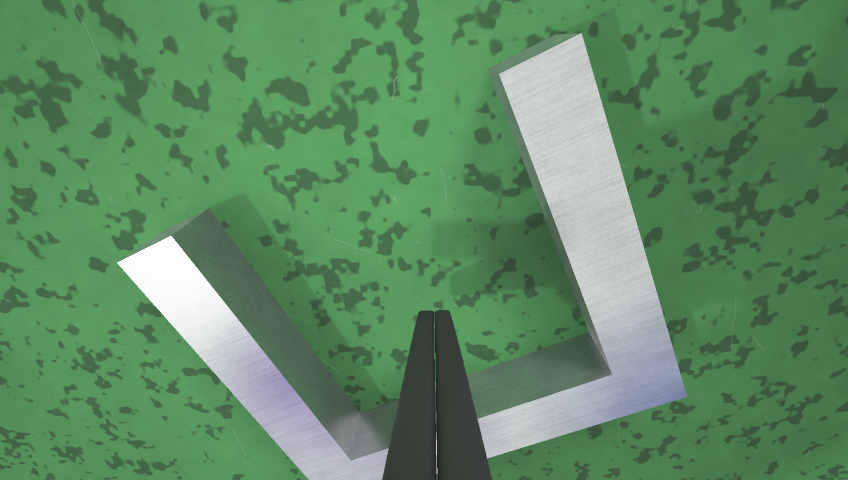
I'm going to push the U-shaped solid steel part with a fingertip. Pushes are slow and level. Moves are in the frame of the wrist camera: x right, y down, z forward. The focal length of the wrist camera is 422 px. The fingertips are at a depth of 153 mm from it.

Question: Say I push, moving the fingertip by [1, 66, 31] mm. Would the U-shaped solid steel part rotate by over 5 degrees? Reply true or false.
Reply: false

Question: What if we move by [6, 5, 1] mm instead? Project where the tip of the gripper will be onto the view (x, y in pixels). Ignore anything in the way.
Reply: [450, 334]

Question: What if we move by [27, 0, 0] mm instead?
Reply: [509, 320]

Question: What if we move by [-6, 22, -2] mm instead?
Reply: [418, 383]

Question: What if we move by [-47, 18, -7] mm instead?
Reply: [299, 375]

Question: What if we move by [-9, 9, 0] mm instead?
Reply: [408, 343]
